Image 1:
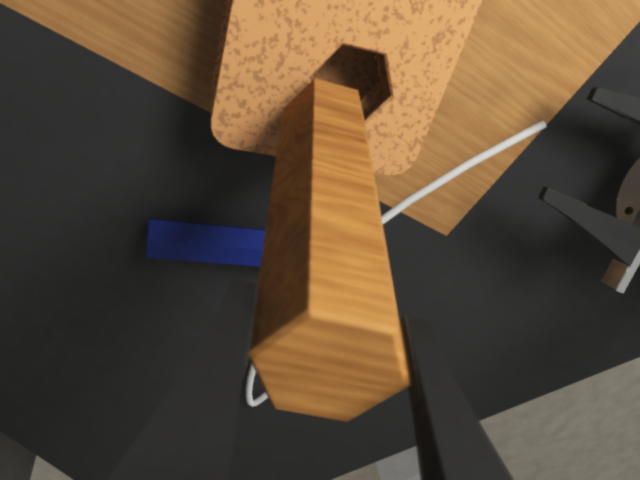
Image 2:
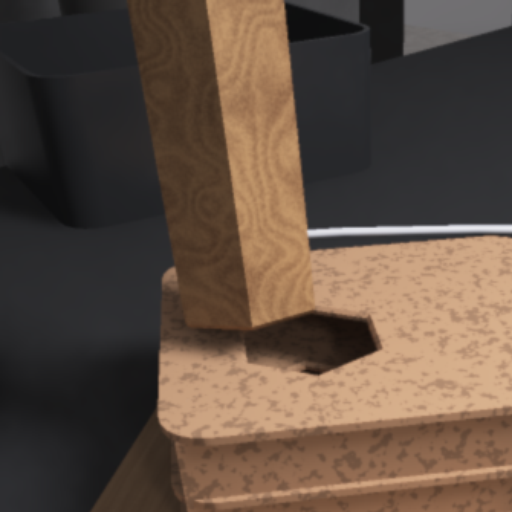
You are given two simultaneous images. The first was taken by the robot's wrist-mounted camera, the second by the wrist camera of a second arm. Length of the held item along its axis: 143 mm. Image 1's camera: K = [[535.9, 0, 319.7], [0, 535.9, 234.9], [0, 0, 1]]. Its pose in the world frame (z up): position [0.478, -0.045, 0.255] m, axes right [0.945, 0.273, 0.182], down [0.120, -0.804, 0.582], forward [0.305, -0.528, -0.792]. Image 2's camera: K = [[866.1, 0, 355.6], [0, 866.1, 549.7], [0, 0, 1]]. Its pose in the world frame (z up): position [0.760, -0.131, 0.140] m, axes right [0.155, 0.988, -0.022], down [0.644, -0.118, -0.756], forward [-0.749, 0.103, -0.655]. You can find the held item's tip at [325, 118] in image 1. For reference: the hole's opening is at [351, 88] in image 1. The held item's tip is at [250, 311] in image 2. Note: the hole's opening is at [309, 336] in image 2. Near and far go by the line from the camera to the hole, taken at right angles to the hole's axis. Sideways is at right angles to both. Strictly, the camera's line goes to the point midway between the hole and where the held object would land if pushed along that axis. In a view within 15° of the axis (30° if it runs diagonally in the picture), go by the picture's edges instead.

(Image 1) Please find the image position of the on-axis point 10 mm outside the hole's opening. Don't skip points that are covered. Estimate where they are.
[357, 96]

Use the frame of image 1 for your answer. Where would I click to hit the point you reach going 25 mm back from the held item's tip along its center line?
[325, 143]

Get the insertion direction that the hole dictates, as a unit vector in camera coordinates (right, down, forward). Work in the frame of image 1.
[-0.18, -0.58, 0.79]

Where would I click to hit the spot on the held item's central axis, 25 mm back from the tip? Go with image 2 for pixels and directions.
[235, 210]

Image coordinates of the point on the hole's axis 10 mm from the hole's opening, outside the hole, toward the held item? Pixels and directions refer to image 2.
[306, 300]

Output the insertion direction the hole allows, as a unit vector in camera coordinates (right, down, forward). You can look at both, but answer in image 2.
[0.02, 0.76, 0.65]

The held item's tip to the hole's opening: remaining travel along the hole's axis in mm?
4.3 mm

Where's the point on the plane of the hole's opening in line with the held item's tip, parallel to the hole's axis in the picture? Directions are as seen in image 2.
[251, 326]

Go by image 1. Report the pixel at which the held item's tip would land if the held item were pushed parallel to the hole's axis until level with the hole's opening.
[323, 114]

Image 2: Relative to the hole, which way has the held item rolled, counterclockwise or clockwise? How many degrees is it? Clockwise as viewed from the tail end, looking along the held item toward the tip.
0 degrees

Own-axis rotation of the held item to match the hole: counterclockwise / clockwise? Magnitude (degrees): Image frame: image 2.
0 degrees

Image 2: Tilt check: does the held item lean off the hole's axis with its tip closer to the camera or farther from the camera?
closer

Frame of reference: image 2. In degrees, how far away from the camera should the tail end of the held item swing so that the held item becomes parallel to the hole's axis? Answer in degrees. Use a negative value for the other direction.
-10

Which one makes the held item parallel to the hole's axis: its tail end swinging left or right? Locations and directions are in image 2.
right

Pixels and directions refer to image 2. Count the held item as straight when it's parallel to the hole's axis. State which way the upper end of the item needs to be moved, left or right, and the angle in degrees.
Right, 2 degrees

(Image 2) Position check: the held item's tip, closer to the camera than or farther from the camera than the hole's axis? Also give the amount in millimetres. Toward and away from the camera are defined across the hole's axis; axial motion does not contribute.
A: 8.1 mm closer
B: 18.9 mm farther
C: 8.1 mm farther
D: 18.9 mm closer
C

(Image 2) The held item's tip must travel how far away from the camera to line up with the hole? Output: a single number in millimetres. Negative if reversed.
-8.1
